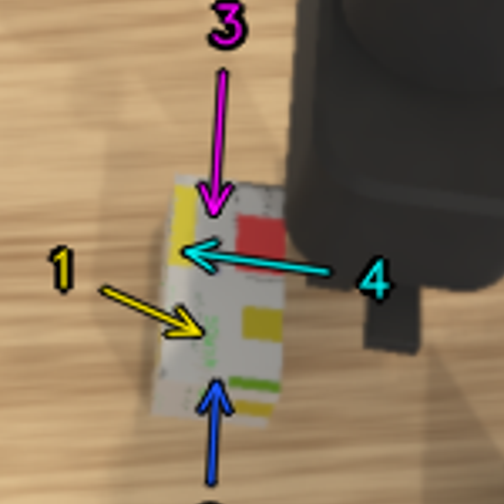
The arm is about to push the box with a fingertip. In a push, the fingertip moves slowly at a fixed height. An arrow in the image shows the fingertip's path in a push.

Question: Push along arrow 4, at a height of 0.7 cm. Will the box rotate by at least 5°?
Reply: Yes
